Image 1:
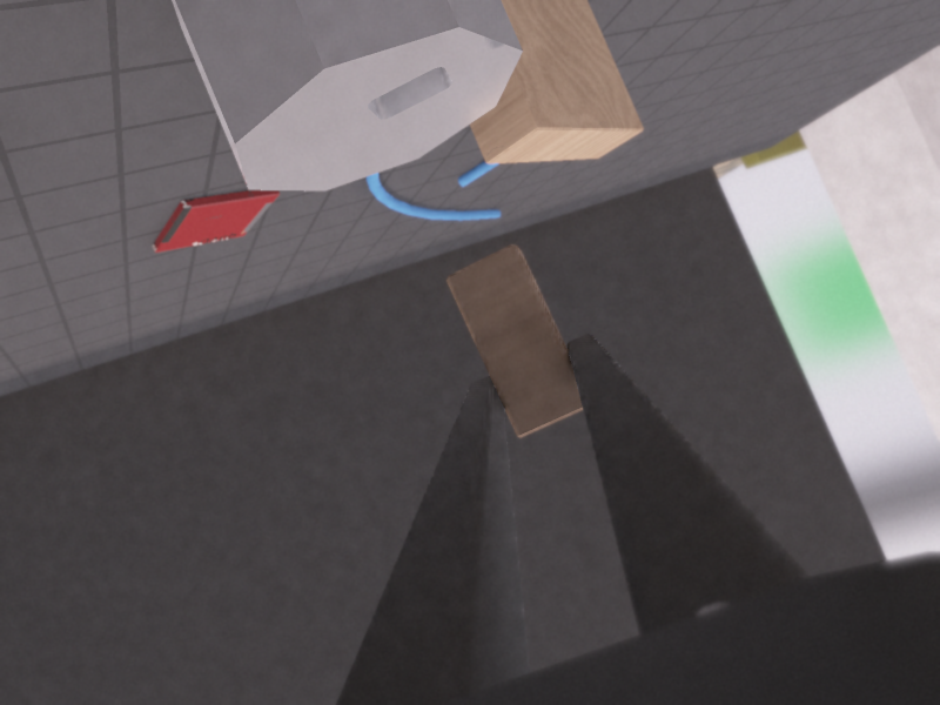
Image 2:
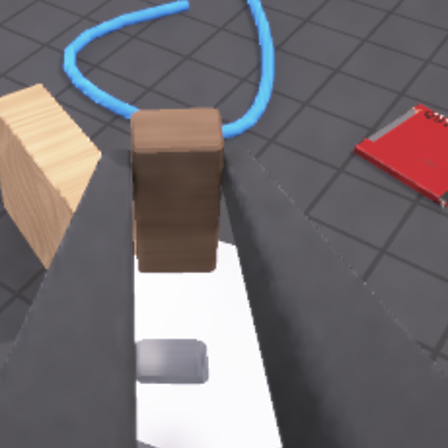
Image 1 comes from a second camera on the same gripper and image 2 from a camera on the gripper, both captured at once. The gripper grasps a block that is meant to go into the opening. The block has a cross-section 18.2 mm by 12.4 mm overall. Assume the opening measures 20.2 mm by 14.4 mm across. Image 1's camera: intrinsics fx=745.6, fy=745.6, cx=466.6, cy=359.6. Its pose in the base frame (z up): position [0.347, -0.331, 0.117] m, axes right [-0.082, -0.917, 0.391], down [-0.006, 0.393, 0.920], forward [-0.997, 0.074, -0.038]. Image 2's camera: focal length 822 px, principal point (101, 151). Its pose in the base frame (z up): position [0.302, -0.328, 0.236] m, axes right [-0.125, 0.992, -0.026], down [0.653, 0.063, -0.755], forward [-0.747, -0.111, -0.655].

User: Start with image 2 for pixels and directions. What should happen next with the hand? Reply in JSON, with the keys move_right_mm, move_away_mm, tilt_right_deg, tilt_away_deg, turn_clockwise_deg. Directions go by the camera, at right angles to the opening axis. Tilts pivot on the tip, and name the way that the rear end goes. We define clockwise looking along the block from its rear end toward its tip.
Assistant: {"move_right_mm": 0.1, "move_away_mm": 1.2, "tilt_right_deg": 2, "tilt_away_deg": 4, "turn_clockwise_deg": 0}
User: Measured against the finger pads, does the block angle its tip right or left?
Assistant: Right
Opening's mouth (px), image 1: (410, 94)
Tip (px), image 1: (483, 264)
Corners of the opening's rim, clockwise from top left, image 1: (364, 104), (442, 64), (454, 85), (382, 121)
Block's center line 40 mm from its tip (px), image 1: (555, 419)
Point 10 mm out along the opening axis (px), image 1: (427, 132)
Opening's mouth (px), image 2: (170, 361)
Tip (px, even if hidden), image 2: (175, 253)
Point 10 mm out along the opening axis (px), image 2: (172, 338)
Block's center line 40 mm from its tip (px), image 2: (176, 129)
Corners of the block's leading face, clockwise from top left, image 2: (139, 235), (210, 234), (214, 271), (140, 273)
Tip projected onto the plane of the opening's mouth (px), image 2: (170, 365)
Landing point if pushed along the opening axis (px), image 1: (410, 92)
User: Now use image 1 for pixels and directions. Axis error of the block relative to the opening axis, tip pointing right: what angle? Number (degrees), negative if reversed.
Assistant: -2
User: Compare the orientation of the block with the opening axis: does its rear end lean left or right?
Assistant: Right
